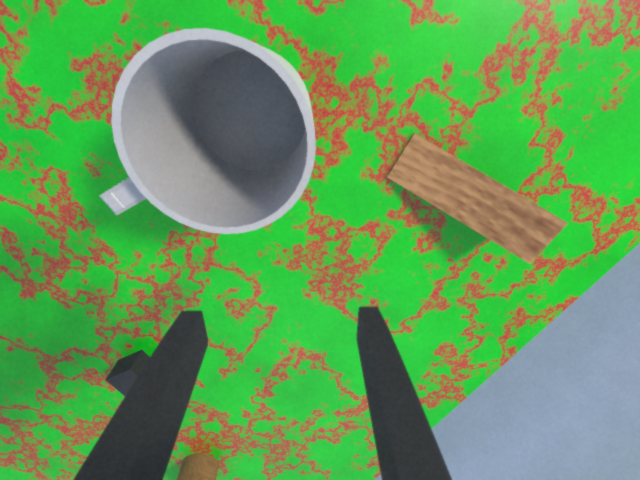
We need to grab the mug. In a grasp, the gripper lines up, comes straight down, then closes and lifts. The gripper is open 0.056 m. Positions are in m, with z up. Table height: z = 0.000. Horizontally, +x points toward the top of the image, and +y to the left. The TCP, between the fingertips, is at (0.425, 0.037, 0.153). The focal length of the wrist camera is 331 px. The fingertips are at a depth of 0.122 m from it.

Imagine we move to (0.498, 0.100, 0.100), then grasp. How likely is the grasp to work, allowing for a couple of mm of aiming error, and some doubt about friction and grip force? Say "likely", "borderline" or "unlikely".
borderline

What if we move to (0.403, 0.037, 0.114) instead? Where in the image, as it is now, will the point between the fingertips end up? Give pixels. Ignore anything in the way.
(289, 303)

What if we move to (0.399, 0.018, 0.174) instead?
(336, 421)

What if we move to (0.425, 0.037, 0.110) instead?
(287, 263)

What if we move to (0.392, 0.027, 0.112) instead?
(309, 317)
